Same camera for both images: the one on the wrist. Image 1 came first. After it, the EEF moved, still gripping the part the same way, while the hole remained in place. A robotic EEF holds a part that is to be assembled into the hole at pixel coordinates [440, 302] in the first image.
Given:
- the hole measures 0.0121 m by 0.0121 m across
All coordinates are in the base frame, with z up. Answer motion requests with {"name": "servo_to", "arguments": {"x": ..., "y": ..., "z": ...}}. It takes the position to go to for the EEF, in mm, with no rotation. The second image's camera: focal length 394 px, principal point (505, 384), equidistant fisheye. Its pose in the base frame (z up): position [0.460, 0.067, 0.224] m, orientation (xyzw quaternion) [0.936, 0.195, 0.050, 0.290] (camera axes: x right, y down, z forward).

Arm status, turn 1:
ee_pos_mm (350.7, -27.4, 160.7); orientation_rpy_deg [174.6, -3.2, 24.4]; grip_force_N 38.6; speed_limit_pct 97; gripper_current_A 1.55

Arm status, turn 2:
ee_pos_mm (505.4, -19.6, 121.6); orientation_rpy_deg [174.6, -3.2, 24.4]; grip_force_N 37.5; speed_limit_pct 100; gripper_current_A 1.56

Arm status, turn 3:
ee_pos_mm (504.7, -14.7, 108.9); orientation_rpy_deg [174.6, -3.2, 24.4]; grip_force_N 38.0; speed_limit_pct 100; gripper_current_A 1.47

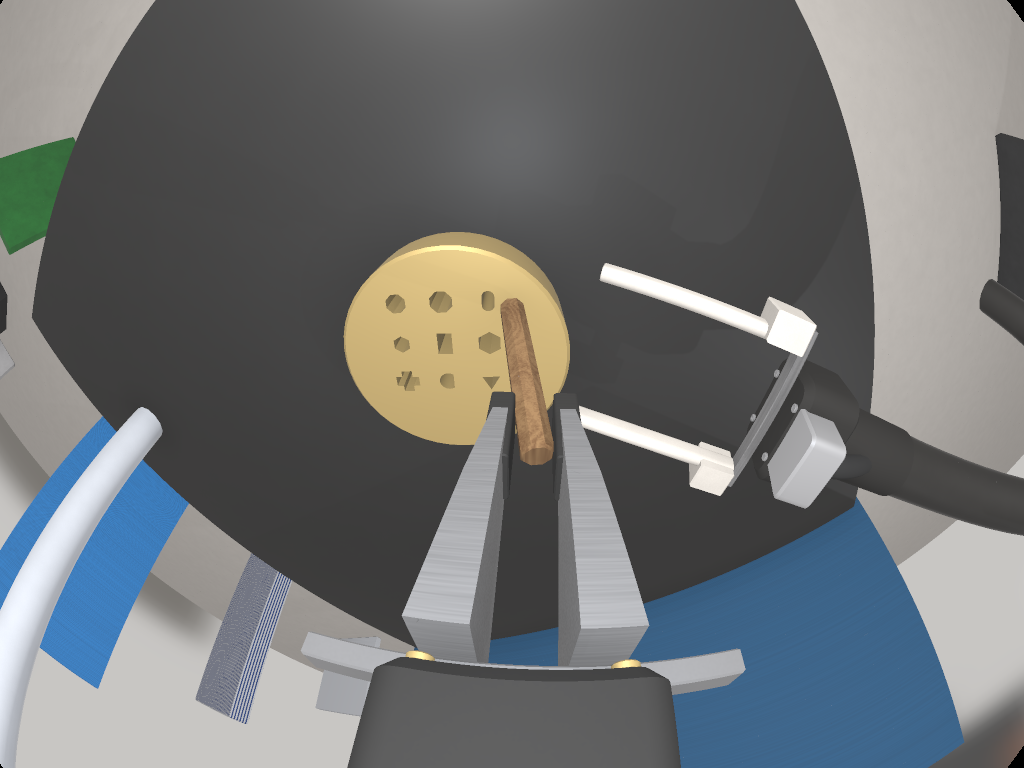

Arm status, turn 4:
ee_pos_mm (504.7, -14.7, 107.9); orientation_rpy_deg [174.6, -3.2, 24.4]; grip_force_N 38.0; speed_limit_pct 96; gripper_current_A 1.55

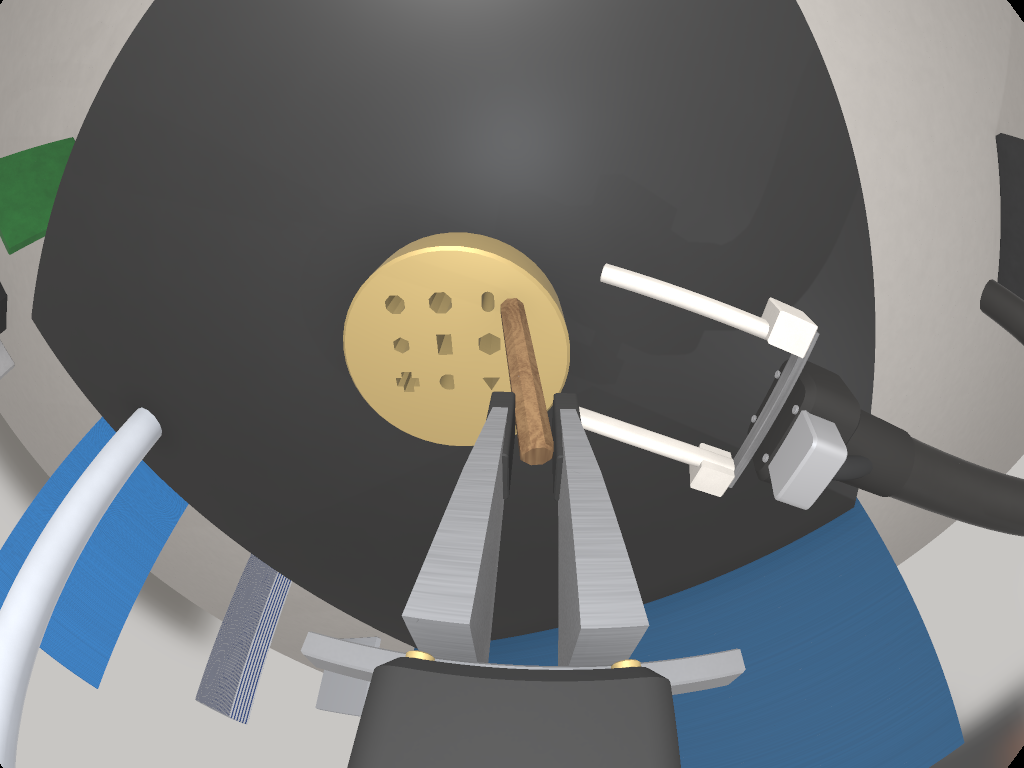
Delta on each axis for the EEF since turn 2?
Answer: (-0.7, 4.9, -13.7)
